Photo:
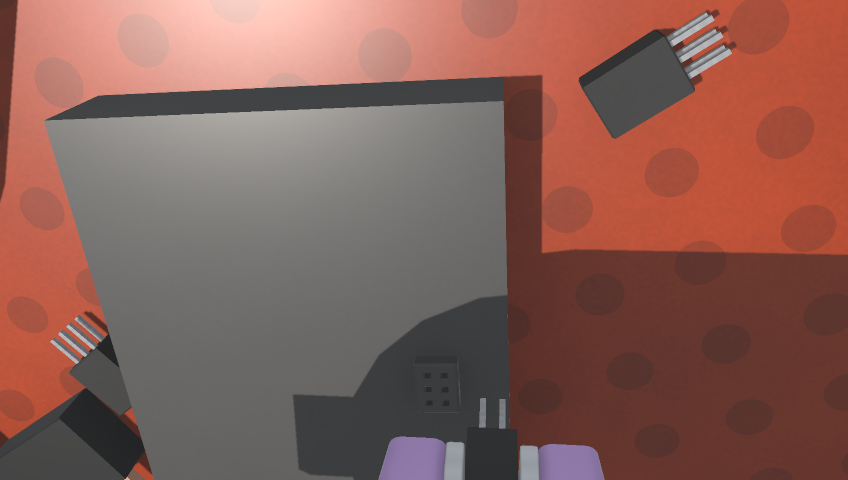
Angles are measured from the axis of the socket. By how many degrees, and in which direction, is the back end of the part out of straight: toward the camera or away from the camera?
8°, away from the camera
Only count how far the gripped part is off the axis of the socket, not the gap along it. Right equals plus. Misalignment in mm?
8 mm
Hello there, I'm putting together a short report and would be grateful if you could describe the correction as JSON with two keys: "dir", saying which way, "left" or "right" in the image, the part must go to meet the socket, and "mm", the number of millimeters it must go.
{"dir": "left", "mm": 8}
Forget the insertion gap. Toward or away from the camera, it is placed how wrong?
Too much toward the camera
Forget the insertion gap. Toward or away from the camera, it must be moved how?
Away from the camera
